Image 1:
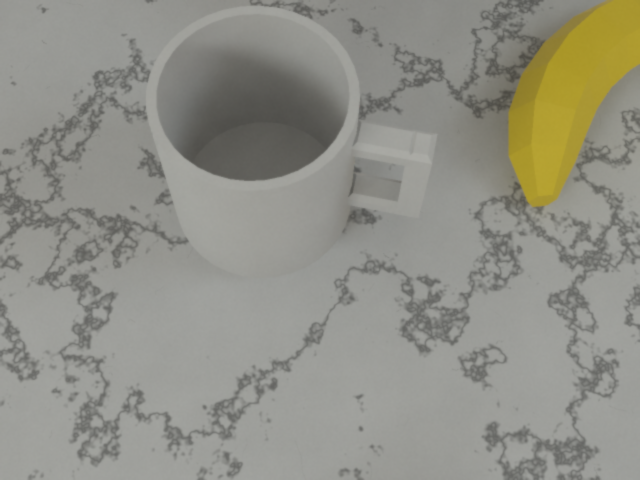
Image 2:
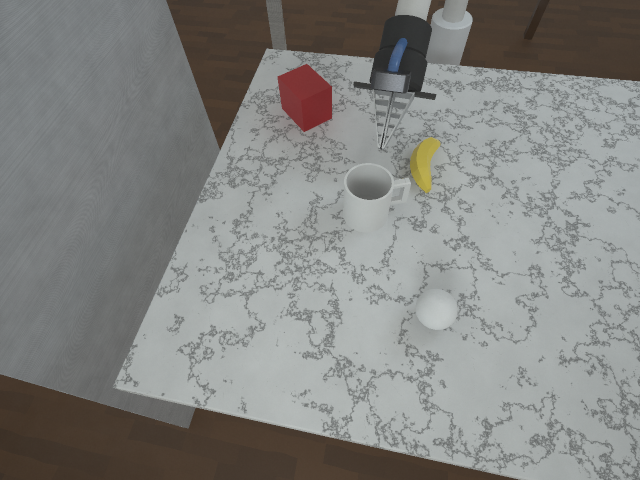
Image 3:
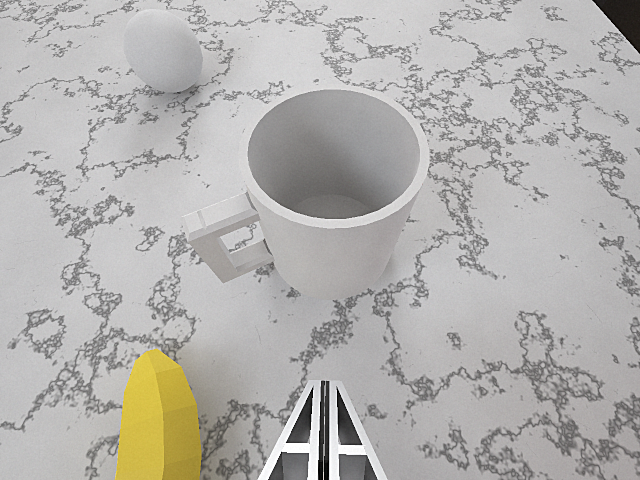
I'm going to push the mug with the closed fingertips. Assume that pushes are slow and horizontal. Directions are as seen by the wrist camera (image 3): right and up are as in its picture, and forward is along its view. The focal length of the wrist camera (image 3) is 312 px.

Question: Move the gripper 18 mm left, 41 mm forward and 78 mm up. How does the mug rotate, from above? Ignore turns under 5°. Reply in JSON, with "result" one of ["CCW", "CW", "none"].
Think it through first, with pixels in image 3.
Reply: The push goes from [324, 400] to [281, 172].
In image 3, it goes mostly up.
The center of mass is at [320, 216]. Projected to the push's height, it's at [319, 181].
The push's line passes left of the center of mass.
Pushing up, left of the center of mass, turns it clockwise.
Answer: {"result": "CW"}

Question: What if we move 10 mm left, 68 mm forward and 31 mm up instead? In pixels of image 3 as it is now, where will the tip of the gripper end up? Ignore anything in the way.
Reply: [302, 273]

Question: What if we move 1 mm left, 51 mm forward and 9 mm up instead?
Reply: [321, 324]

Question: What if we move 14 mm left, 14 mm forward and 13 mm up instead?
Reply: [284, 343]

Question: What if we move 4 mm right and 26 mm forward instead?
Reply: [334, 365]

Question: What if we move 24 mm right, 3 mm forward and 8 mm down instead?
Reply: [401, 420]

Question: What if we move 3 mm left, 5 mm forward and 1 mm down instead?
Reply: [313, 396]

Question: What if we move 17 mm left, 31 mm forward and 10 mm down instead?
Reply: [281, 385]
